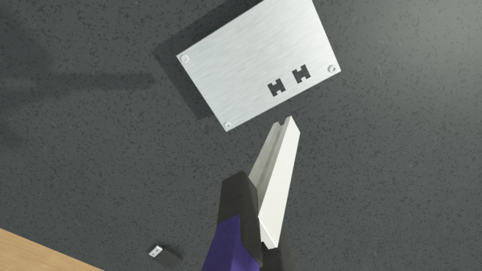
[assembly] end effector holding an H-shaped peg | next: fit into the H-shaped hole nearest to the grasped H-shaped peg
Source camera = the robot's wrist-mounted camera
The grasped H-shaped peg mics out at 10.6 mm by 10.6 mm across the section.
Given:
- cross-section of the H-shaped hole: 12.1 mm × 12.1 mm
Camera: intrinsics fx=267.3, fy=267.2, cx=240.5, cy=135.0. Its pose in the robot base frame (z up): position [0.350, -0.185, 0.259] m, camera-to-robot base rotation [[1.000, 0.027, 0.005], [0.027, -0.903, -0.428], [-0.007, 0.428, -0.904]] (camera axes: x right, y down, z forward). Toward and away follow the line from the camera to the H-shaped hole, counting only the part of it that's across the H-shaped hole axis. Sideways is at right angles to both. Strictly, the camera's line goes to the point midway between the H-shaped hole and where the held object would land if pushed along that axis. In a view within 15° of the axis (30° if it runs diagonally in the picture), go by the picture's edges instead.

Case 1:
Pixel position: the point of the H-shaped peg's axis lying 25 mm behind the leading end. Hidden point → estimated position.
(280, 146)

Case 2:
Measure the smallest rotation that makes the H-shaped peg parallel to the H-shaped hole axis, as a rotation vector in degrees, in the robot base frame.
[2, 15, 0]

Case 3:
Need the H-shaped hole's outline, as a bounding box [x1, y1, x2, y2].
[267, 78, 285, 96]

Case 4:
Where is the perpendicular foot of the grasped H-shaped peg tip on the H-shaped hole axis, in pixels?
(295, 131)

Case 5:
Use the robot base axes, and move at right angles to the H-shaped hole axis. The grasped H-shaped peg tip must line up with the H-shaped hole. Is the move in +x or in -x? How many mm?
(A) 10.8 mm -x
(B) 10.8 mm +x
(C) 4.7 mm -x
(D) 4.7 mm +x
D

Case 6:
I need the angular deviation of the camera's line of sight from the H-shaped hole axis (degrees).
16.7

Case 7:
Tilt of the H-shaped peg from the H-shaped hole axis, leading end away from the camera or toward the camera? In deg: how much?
8.2° away

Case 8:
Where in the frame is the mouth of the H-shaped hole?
(276, 87)

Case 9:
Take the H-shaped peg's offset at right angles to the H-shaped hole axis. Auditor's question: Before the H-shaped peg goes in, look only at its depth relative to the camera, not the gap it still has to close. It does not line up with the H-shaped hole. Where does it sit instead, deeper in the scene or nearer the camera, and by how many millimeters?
Nearer the camera, 3.6 mm

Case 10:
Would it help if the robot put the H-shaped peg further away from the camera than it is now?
Yes

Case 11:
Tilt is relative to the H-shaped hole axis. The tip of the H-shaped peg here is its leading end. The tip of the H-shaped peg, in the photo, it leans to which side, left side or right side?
right

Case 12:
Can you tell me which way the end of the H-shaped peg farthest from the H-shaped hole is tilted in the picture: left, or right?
Left

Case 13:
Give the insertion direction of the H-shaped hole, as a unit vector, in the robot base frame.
[0.00, 0.00, -1.00]

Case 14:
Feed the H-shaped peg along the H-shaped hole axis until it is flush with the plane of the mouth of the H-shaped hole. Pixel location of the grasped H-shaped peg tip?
(271, 85)

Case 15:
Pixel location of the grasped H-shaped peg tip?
(286, 127)

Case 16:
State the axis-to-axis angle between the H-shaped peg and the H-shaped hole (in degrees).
15.3
